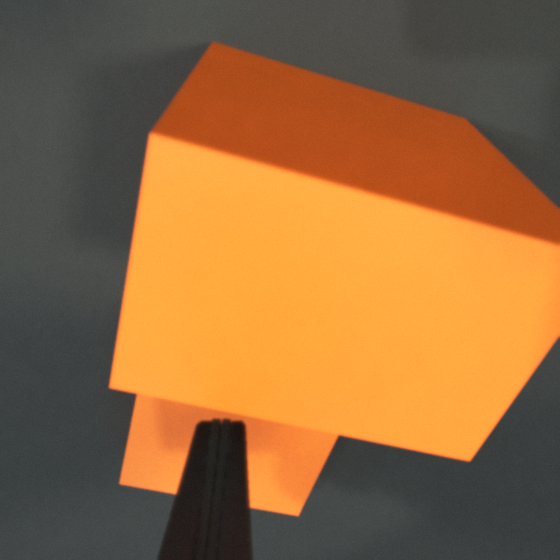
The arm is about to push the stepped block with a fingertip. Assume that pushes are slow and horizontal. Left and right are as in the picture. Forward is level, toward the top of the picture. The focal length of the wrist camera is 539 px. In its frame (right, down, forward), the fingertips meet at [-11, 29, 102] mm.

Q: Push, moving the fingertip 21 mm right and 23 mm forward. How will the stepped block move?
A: It slides along with almost no turn.

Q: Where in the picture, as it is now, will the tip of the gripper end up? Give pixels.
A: [340, 334]

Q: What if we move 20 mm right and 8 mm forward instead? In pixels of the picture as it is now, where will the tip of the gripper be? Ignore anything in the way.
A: [330, 402]

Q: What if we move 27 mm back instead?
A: [229, 519]

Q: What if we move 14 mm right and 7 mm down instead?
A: [294, 405]

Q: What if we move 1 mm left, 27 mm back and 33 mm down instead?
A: [235, 406]

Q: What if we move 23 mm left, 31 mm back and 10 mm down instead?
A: [136, 490]
